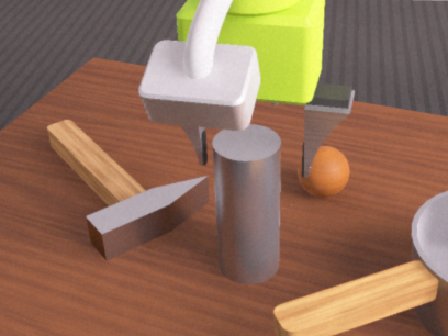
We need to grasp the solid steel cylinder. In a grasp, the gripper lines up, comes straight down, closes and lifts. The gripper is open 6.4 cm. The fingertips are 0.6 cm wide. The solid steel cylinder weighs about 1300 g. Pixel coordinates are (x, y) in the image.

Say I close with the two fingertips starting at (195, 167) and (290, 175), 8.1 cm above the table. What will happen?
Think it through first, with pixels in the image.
Way in: clear.
The fingers overlap it by 2.4 cm from their tips.
Width at the pads: 4.4 cm
Once gripped, the pads press on it head-on.
Weight: about 1300 g
Center of mass: (247, 206), 0.1 cm horizontally from the middle of where it's gripped
The pads can hold that.
Answer: It's held firmly, and lifts cleanly.
